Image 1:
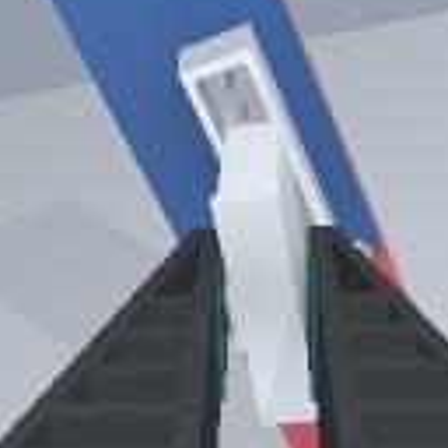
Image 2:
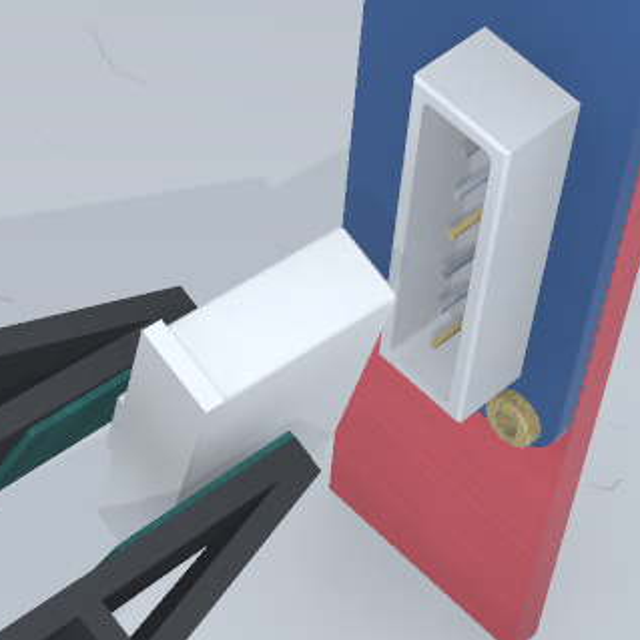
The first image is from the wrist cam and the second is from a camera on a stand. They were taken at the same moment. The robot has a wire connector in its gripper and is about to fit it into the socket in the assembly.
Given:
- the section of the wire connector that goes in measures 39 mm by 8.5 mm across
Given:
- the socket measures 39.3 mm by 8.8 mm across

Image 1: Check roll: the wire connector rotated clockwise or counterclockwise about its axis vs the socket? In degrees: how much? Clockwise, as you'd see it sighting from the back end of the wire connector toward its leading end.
clockwise, 12°
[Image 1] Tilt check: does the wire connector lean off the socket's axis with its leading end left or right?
right
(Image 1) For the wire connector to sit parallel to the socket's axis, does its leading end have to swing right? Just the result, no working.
no
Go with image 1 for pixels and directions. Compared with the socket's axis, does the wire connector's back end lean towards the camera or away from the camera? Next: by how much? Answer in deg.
away, 1°
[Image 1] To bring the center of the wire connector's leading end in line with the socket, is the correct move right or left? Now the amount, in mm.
left, 0.7 mm
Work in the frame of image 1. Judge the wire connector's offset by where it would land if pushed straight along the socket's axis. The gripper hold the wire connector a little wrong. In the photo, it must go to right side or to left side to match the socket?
Left side
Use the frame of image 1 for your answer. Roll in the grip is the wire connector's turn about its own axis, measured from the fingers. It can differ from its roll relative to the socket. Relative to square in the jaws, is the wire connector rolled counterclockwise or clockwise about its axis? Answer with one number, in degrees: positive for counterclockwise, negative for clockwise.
9
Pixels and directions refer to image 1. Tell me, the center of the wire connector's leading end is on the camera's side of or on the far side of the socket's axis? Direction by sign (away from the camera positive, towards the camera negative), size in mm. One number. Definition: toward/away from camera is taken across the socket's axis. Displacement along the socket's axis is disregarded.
2.4
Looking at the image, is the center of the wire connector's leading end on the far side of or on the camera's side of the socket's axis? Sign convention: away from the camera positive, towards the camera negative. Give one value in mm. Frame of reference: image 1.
2.4
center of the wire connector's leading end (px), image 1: (274, 232)
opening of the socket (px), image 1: (265, 172)
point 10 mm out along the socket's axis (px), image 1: (267, 204)
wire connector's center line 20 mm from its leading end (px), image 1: (269, 312)
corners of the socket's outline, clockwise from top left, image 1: (193, 81), (244, 61), (330, 255), (283, 271)
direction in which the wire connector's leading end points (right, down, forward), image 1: [0.05, -0.59, 0.80]
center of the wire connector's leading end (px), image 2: (329, 355)
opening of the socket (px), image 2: (436, 263)
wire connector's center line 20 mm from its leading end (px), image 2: (159, 459)
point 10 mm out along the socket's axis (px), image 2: (363, 316)
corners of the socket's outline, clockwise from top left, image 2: (423, 100), (492, 156), (447, 405), (389, 353)
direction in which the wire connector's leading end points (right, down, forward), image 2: [0.74, -0.51, 0.44]
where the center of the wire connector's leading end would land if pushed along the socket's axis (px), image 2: (433, 278)
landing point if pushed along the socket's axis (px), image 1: (270, 184)
